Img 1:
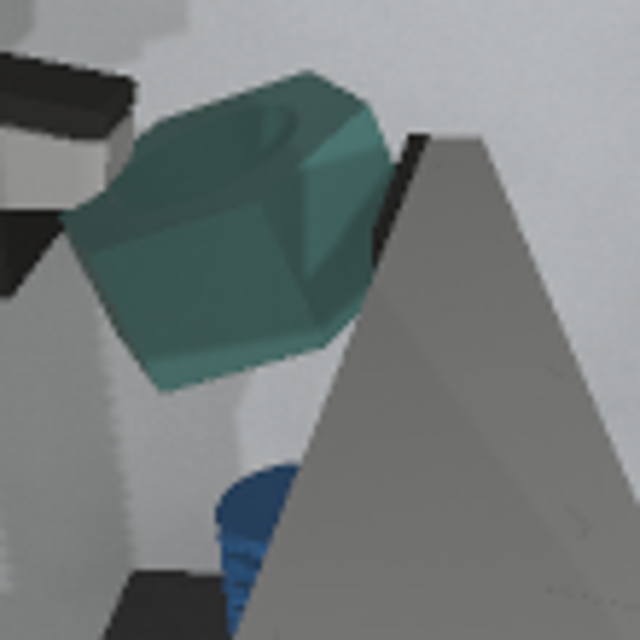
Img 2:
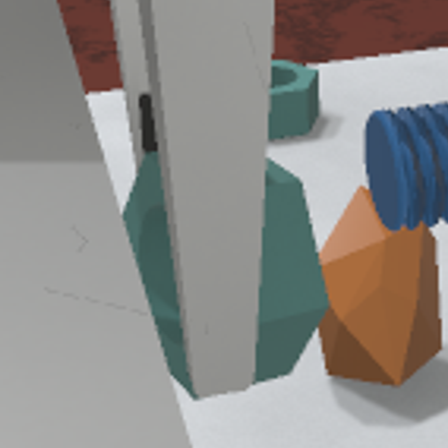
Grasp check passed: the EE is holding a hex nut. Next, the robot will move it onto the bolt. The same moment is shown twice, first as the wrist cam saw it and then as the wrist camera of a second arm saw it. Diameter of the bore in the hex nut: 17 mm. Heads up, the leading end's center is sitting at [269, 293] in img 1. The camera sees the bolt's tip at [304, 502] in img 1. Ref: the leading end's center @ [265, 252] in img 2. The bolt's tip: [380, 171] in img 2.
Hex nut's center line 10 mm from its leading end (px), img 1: [222, 193]
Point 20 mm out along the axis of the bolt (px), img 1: [285, 287]
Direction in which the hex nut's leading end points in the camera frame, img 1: [0.31, 0.86, 0.39]
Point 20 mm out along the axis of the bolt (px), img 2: [227, 192]
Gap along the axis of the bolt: 16.1 mm
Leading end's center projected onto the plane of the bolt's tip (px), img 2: [389, 235]
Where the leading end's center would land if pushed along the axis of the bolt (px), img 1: [284, 458]
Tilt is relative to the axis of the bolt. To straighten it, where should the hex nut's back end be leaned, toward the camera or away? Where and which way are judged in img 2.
It should be leaned away from the camera.
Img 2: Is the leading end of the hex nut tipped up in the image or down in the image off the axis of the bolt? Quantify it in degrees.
Up, 3 degrees
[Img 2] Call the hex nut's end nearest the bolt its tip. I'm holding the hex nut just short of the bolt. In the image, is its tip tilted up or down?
Up
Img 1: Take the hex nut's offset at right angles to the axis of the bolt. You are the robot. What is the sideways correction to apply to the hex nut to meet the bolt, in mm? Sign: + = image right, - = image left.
+1.4 mm
